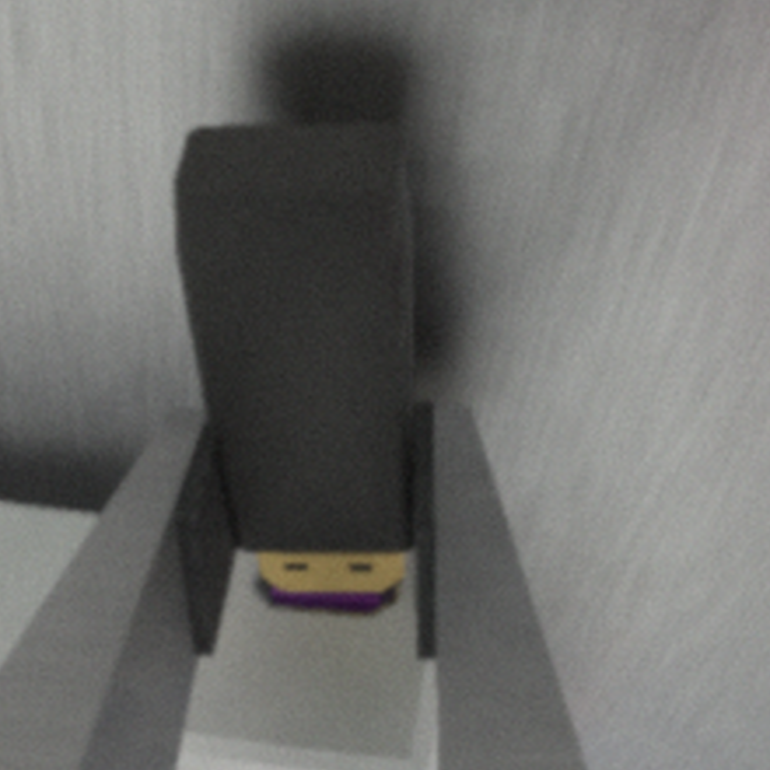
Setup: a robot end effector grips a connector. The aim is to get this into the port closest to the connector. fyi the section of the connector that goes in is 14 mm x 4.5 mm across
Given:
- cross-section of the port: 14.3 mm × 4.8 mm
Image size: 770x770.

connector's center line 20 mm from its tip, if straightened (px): (297, 448)
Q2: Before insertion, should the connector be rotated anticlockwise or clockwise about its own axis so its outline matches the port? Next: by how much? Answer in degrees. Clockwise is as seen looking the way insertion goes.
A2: 8° clockwise
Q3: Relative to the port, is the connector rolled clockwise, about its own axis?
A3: no
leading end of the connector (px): (332, 574)
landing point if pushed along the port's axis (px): (337, 590)
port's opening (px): (324, 589)
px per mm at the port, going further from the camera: 8.2
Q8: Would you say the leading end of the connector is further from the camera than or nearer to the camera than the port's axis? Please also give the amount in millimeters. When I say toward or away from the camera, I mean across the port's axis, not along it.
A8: 0.5 mm nearer
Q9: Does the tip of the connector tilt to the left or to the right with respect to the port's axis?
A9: left
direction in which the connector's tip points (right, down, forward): [0.01, 0.82, 0.58]
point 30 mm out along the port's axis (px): (267, 395)
